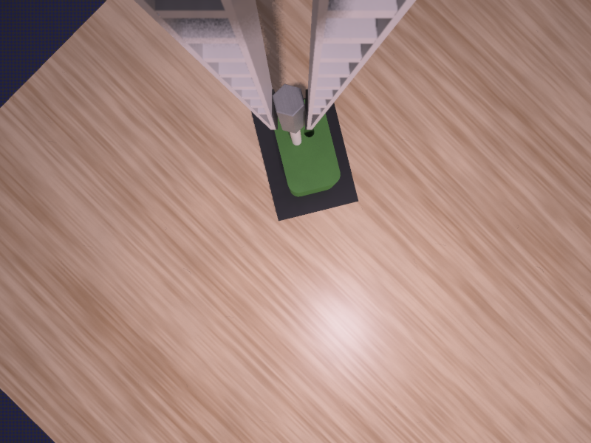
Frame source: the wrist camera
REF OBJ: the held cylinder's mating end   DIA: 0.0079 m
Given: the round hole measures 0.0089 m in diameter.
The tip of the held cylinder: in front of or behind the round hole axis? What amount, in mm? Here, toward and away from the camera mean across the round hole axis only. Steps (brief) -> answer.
Tip at (296, 140), round hole at (309, 131)
Gap along the axis ≈ 1.5 mm
Pushed straight in, it lands at (296, 141)
Its miss has a component of 9.7 px toward the viewer
Scale that way ≈ 1.19 px/mm
Offset = 9.7 / 1.19 = 8.2 mm
=> In front, 8.2 mm

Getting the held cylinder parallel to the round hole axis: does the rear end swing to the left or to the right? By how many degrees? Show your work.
Tip at (296, 140)
50 mm back along its center line: (292, 116)
If it were straight, that would be at (295, 116)
The difference has a component of 3.7 px to the left
At about 1.58 px/mm, that's 3.7 / 1.58 = 2.3 mm
Its rear end leans asin(2.3 / 50) = 3° that way, so its tip points to the right
=> Right, 3°
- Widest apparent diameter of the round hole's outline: 11 px
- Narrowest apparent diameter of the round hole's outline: 11 px
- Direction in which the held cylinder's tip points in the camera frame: [0.05, -0.01, 1.00]
